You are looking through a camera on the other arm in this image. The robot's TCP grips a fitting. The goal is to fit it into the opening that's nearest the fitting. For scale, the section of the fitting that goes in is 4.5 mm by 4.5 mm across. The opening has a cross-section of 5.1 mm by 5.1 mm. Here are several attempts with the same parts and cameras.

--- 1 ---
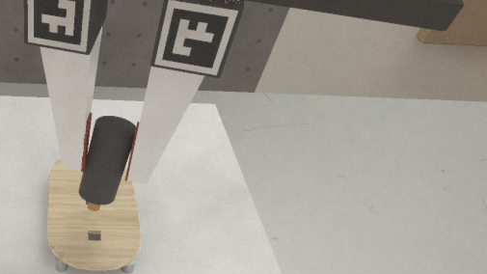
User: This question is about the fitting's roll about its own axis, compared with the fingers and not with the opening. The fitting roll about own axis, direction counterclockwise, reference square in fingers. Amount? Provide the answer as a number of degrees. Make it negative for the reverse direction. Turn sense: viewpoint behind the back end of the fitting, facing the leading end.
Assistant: 6.7
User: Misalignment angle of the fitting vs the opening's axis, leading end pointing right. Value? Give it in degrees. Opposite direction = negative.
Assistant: -5.4
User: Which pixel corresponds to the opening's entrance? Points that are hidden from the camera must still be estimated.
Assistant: (94, 235)
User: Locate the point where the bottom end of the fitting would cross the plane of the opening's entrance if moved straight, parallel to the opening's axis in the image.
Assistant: (90, 227)

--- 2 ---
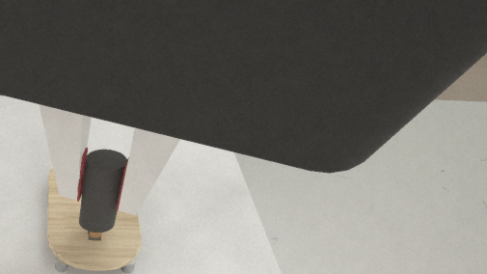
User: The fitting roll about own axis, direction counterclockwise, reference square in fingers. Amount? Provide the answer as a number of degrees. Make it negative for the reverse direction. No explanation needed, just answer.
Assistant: 17.5
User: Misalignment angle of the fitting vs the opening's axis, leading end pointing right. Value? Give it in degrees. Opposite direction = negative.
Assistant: 0.1
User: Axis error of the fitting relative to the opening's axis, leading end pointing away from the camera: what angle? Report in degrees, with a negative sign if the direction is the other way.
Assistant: 0.0
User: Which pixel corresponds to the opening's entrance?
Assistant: (94, 235)
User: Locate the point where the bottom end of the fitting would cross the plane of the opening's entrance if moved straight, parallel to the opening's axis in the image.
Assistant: (94, 235)

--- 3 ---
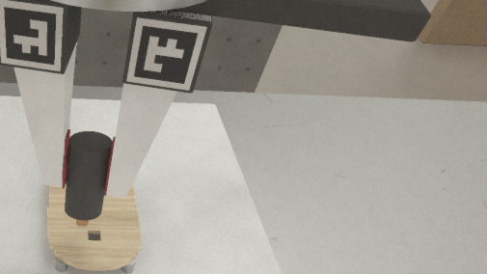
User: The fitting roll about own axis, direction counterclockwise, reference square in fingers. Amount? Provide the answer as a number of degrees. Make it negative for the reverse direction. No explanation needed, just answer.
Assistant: 10.1
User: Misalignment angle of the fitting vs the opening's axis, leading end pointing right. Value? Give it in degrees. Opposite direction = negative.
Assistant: 0.5
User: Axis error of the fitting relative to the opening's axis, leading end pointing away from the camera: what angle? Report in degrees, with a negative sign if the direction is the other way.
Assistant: -0.6
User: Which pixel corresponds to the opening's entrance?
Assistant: (94, 235)
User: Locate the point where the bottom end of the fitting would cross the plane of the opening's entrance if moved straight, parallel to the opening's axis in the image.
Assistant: (79, 237)

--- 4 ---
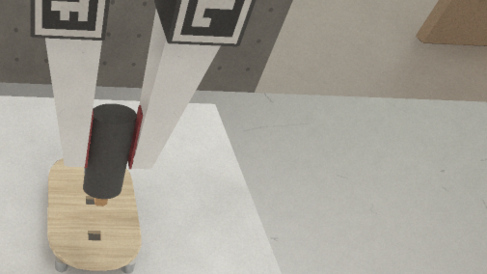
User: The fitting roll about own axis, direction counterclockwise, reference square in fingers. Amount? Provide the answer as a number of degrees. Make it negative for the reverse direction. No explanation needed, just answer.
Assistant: 0.0
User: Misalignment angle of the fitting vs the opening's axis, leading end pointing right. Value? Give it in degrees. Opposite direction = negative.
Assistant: 0.0
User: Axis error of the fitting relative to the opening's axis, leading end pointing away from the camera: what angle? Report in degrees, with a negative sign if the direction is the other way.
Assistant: 0.0
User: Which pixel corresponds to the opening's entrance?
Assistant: (94, 235)
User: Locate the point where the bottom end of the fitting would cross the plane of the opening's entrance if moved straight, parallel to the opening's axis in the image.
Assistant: (94, 235)

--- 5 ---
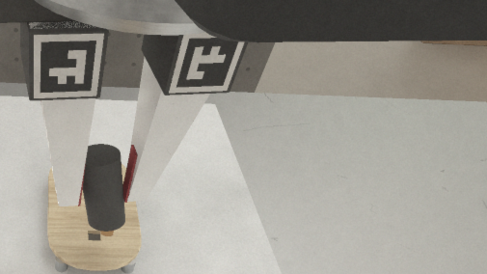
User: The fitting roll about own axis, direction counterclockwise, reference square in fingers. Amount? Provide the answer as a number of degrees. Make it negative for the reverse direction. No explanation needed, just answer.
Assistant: -19.7
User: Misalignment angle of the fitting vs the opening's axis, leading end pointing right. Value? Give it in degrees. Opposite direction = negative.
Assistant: 11.6
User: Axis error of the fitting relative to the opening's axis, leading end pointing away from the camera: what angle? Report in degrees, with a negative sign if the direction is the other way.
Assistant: 2.6
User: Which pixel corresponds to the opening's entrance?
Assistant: (94, 235)
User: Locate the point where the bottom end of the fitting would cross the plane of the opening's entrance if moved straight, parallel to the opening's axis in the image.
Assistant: (106, 245)

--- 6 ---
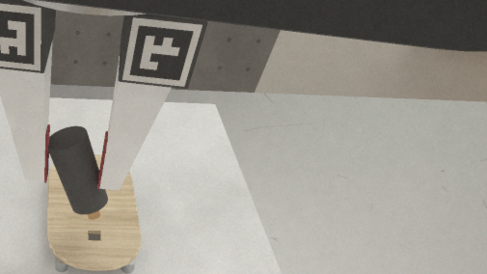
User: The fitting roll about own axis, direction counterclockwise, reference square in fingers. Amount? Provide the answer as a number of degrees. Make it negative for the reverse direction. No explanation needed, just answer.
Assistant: 14.8
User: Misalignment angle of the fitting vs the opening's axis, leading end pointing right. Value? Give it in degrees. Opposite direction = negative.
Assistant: 19.4
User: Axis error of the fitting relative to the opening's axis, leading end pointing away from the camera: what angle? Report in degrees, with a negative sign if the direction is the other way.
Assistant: 3.6
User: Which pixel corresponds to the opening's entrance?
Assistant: (94, 235)
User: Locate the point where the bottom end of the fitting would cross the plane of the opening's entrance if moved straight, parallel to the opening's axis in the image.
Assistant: (92, 233)

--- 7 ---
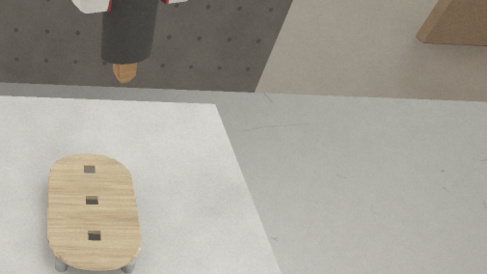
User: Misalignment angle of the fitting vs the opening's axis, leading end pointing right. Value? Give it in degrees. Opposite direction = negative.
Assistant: 3.8
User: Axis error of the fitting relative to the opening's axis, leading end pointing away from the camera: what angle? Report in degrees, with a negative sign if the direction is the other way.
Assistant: 0.7
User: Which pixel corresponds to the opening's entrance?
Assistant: (94, 235)
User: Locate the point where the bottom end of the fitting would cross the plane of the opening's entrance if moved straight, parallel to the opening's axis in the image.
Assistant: (95, 245)

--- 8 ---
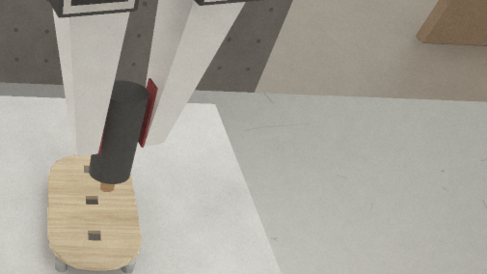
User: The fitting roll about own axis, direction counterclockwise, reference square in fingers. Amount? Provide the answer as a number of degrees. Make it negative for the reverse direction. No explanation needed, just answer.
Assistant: -20.3
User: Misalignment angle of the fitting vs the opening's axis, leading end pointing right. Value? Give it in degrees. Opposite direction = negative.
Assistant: -0.7
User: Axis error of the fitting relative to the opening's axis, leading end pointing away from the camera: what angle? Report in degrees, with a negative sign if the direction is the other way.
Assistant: 1.1
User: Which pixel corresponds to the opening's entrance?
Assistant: (94, 235)
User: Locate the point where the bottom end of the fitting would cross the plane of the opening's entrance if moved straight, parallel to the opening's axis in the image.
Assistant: (97, 241)
